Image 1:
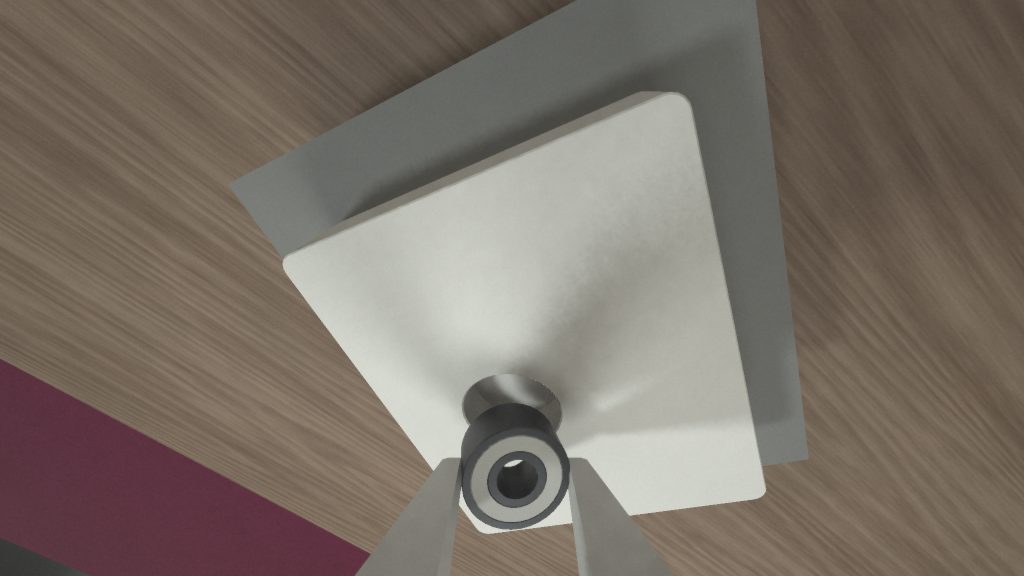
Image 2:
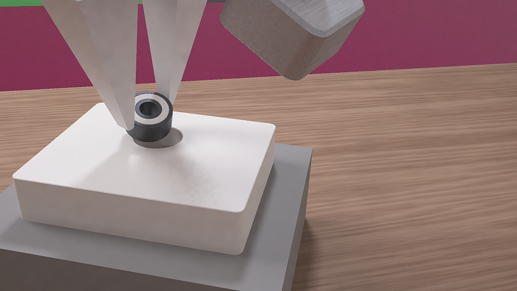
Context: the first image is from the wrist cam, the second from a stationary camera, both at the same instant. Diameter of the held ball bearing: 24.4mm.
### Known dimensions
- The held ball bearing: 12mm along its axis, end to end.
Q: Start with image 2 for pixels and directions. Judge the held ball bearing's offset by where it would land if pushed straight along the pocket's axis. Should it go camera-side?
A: Yes.
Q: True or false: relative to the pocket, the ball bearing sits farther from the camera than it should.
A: True
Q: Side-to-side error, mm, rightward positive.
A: -5 mm
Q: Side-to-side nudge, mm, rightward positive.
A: 5 mm
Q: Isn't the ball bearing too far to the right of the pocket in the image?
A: No
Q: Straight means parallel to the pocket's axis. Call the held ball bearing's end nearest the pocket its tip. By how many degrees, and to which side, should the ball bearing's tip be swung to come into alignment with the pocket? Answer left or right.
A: 3.7 degrees, right
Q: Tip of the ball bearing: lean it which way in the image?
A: Right
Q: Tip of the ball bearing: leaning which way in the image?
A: Left
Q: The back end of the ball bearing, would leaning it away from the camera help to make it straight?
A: Yes
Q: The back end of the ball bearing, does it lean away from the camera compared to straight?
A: No
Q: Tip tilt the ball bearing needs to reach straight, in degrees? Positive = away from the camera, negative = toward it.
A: -25.6°
